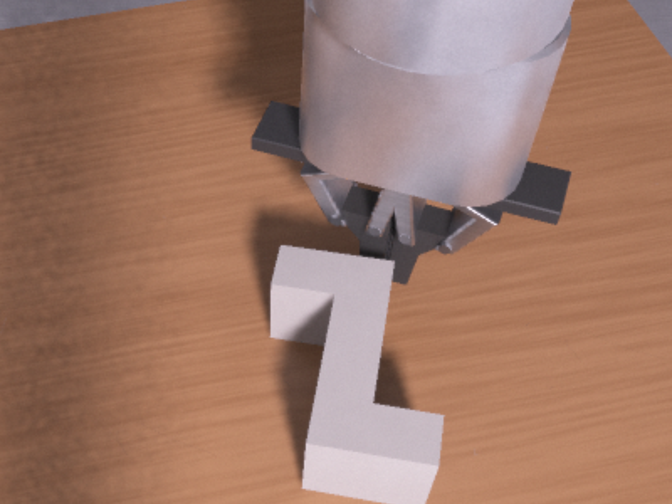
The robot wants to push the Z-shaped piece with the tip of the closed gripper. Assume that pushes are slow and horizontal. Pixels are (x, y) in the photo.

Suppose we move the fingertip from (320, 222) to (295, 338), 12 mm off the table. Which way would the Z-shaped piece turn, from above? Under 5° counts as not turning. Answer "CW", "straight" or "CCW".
CCW

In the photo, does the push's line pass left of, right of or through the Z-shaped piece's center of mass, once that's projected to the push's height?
Left of it

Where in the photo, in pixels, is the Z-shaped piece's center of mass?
(349, 372)

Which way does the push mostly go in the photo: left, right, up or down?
down
